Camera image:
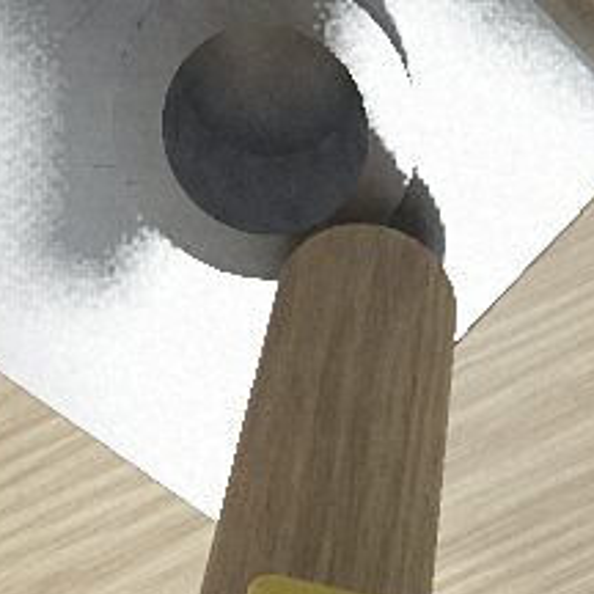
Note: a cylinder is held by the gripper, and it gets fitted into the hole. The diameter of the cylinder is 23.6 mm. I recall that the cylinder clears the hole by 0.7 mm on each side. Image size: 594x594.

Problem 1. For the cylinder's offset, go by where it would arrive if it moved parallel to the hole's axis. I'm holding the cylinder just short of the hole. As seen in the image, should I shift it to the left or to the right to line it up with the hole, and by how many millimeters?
To the left, 11.9 mm
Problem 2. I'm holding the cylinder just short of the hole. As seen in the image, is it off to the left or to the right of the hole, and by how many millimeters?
To the right, 11.9 mm
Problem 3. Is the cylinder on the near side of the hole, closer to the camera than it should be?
No
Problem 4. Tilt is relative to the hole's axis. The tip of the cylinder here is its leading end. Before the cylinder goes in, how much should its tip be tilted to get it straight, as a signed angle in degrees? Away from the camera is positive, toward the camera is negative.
+7°
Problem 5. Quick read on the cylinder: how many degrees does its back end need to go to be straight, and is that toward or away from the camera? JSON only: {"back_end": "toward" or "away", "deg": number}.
{"back_end": "toward", "deg": 7}
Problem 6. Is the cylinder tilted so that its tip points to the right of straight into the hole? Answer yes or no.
yes
